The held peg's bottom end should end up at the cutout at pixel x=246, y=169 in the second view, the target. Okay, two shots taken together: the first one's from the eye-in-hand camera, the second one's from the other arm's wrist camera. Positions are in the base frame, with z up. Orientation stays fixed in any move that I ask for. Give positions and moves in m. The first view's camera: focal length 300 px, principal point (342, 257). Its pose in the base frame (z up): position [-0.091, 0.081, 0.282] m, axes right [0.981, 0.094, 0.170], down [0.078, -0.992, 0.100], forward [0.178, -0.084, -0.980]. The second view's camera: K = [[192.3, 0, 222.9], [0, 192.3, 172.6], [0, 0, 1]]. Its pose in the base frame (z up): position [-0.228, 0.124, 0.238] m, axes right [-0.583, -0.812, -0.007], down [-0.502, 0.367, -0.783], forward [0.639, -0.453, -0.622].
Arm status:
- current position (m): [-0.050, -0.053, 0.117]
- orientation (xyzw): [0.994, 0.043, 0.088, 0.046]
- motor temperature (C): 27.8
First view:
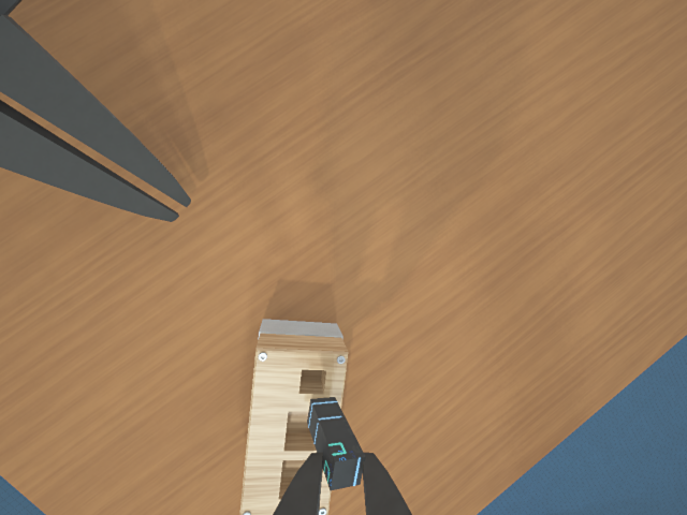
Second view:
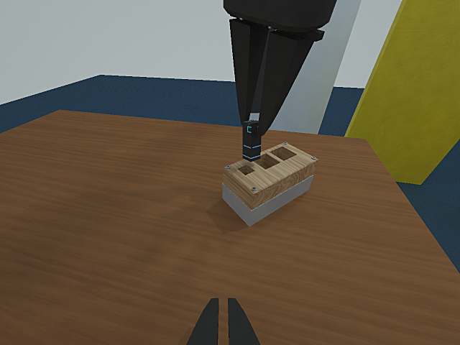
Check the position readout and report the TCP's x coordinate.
-0.050 m
